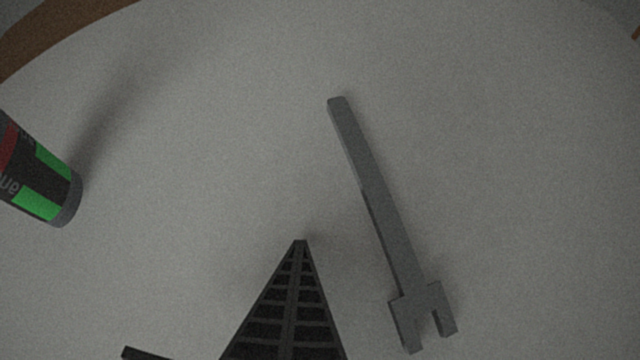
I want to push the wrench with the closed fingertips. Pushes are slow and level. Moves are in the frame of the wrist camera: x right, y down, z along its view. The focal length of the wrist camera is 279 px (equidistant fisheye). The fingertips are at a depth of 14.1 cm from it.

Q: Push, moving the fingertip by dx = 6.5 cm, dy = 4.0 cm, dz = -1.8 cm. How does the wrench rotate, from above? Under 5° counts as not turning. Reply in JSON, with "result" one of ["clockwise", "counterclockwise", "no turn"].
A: {"result": "counterclockwise"}

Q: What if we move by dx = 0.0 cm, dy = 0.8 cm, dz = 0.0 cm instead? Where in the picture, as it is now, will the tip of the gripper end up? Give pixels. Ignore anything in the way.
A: (300, 259)

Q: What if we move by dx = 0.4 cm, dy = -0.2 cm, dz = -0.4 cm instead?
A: (308, 242)

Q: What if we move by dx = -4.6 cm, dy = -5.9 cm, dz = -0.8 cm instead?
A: (209, 130)
